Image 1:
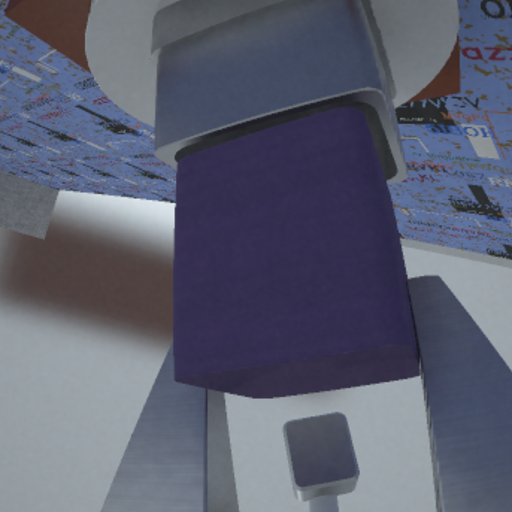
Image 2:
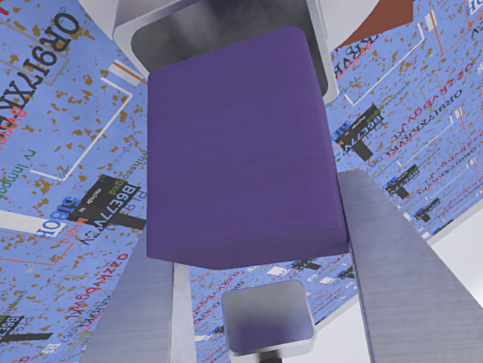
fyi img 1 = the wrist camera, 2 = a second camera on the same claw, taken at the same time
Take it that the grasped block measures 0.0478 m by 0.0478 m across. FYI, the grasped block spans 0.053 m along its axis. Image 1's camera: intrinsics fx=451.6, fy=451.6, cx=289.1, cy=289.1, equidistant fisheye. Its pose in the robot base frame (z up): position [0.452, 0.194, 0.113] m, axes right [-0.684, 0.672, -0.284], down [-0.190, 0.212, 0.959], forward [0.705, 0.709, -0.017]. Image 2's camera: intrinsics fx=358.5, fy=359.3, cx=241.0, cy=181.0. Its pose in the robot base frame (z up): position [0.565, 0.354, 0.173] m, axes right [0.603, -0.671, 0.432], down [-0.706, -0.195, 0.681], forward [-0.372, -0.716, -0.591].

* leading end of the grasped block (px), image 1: (293, 182)
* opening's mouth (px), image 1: (296, 165)
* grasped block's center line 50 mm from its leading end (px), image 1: (312, 367)
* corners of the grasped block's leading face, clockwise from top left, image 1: (169, 161), (359, 101), (393, 203), (249, 237)
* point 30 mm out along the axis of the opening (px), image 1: (307, 267)
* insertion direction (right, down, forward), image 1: [-0.10, -0.98, 0.16]
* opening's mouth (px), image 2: (238, 70)
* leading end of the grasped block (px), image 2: (244, 94)
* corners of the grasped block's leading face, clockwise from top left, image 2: (140, 74), (301, 20), (326, 110), (209, 140)
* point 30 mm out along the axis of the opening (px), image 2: (244, 142)
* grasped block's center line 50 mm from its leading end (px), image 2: (259, 244)
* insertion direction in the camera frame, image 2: [-0.07, -0.85, 0.52]
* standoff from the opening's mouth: 7.0 mm
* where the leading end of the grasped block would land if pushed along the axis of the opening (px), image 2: (243, 79)
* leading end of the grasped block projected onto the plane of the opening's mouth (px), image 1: (290, 159)

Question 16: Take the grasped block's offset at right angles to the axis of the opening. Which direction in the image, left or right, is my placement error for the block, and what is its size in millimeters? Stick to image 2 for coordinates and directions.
Right, 1.4 mm

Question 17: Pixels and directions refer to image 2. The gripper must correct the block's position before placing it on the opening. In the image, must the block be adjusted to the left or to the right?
To the left

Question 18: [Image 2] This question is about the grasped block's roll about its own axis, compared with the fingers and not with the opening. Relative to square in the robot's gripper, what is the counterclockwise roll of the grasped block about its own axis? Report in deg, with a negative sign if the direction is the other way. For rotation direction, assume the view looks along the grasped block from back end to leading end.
5

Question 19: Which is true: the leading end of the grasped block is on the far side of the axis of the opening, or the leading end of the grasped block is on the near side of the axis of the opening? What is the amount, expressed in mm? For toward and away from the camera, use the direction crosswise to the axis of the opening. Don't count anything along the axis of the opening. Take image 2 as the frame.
far side, 4.1 mm

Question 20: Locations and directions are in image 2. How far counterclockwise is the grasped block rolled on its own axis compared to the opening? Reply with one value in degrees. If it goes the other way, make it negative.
-1

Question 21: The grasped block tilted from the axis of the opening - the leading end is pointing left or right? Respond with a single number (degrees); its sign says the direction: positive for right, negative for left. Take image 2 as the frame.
0

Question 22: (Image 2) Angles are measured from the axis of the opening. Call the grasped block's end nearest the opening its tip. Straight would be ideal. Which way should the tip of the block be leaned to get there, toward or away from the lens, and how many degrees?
Away from the lens, 11°

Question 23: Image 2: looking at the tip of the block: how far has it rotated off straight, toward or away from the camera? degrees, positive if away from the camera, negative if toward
-11°
